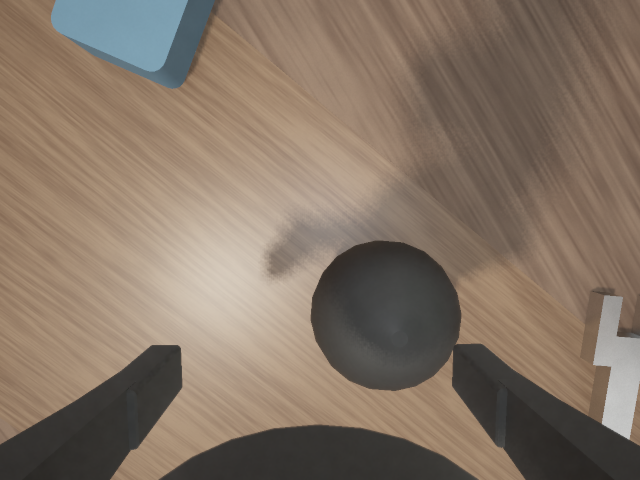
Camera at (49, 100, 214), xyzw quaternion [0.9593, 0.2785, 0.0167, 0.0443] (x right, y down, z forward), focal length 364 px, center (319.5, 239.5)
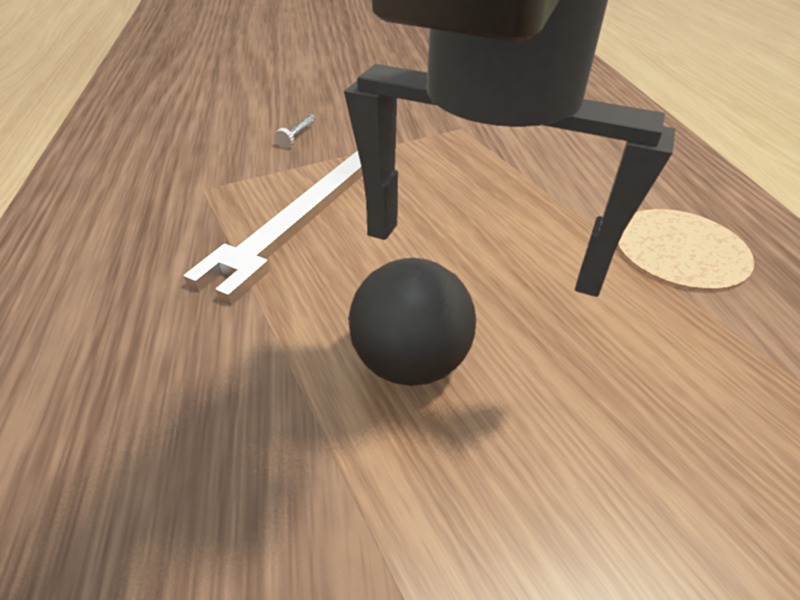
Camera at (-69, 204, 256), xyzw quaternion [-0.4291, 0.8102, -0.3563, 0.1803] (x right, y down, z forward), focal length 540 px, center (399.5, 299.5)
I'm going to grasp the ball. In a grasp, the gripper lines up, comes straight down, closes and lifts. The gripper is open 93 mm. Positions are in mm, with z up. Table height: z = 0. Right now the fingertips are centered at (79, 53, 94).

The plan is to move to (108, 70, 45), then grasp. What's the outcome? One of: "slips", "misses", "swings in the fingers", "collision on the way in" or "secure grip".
secure grip

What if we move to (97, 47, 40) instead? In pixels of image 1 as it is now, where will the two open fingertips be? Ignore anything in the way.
(248, 348) and (435, 347)

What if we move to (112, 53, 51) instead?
(277, 363) and (476, 362)

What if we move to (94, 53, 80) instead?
(229, 372) and (470, 371)

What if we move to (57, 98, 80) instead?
(207, 223) and (458, 222)

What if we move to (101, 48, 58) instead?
(249, 368) and (457, 367)

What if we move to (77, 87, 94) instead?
(230, 282) and (505, 281)

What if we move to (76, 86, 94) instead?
(224, 282) and (499, 282)
